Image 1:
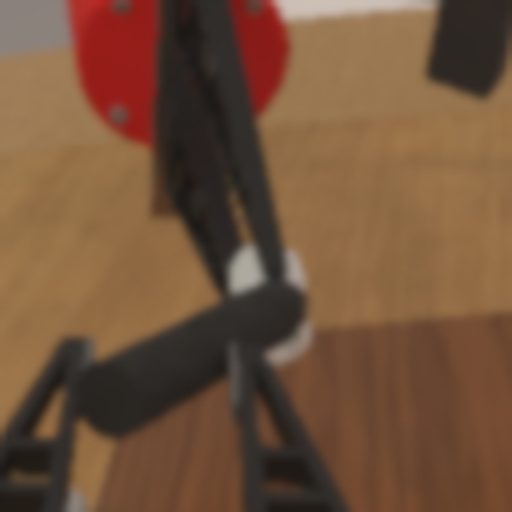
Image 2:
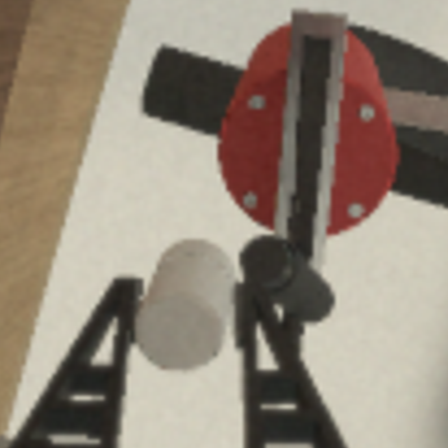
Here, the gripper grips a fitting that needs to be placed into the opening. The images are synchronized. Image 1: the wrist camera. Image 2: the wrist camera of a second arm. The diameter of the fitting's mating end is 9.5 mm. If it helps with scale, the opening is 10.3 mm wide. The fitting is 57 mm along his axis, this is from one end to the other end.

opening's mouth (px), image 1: (273, 332)
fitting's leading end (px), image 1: (286, 305)
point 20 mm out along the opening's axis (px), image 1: (280, 391)
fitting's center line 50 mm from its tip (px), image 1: (136, 385)
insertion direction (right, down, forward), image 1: [0.04, -0.59, 0.80]
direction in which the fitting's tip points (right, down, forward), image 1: [0.54, -0.32, 0.78]
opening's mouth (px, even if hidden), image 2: (196, 276)
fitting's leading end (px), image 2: (263, 259)
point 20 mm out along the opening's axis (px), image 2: (208, 237)
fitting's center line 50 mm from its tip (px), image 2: (306, 296)
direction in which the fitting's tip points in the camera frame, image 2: [-0.31, -0.09, -0.95]
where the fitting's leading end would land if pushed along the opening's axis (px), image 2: (259, 279)
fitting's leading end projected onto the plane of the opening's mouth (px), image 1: (282, 279)
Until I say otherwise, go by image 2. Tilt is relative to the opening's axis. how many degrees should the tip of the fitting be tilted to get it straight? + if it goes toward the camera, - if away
-29.3°
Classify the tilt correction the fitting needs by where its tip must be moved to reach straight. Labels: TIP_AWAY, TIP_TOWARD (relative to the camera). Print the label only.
TIP_AWAY
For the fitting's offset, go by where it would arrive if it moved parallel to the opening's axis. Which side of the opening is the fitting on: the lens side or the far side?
the lens side
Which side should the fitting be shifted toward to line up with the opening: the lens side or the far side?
the far side
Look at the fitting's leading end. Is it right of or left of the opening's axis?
right
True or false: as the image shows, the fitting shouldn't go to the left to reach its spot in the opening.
False
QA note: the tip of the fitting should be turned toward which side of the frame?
Right
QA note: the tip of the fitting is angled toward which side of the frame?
Left
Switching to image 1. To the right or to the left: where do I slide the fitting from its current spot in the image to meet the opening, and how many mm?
To the left, 3.0 mm
